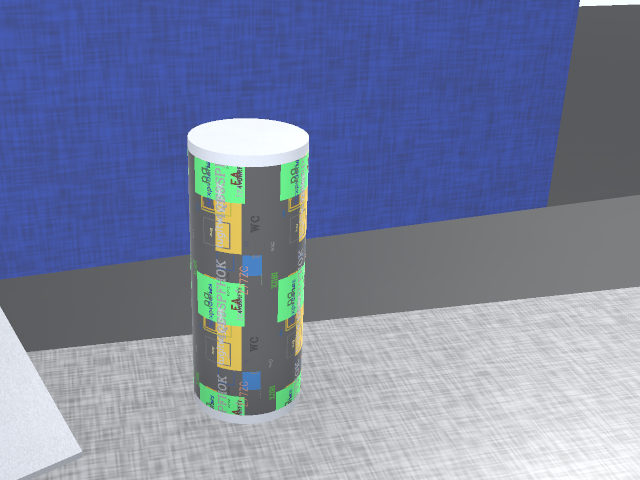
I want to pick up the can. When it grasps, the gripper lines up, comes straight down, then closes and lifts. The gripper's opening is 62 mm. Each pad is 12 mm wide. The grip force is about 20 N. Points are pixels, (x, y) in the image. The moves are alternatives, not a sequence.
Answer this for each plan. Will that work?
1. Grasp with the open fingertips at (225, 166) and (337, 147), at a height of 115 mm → No
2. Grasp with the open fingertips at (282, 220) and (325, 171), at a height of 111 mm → No
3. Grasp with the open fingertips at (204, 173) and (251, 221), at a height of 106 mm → Yes
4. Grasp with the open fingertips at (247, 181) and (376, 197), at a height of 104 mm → No
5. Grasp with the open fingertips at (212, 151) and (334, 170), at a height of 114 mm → No
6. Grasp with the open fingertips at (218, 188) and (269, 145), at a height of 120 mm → Yes
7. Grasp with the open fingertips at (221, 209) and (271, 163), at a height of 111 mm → Yes
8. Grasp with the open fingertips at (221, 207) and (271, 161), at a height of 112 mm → Yes
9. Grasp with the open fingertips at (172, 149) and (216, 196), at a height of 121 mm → No
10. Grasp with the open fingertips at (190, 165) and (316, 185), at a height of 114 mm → Yes
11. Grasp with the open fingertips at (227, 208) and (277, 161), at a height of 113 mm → Yes
